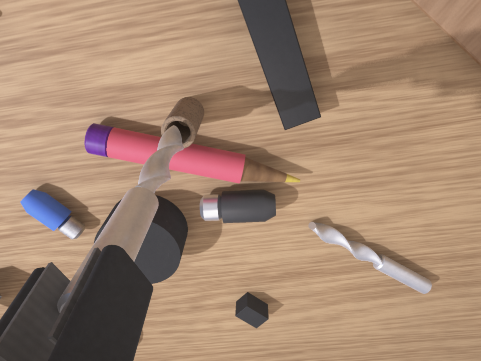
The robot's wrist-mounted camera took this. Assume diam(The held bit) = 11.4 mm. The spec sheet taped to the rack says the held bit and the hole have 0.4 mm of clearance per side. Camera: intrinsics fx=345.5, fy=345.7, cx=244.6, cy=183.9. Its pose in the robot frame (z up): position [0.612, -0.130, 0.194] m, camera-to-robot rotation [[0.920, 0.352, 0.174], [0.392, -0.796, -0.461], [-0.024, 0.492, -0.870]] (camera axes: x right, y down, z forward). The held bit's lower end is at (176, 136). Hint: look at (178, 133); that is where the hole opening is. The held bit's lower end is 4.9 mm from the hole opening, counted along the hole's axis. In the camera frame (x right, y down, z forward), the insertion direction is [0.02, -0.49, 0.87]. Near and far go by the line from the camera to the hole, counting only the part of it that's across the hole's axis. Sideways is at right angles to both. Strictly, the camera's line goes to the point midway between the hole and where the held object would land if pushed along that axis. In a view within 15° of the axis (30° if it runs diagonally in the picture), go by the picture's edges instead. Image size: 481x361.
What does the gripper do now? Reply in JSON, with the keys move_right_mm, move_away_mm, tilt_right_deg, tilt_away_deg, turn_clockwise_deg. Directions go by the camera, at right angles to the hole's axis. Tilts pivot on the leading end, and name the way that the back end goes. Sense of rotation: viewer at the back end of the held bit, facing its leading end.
{"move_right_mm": 0.1, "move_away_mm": 0.1, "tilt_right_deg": 0, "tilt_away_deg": 0, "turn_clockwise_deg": 0}
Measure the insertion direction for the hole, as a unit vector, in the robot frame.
[0.00, 0.00, -1.00]
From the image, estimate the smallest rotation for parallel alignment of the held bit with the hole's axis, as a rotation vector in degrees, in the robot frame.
[0, 0, 0]
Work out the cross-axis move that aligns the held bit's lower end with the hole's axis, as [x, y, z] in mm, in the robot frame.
[0.1, -0.1, 0.0]
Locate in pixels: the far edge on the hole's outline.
(172, 142)
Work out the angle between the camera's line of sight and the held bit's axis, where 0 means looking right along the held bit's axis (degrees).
24.9
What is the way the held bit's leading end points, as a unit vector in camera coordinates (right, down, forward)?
[0.02, -0.49, 0.87]
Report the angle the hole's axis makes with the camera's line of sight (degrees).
24.2
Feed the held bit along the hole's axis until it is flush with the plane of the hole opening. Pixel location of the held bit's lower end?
(178, 132)
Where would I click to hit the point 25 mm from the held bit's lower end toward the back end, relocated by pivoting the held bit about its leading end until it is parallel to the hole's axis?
(164, 158)
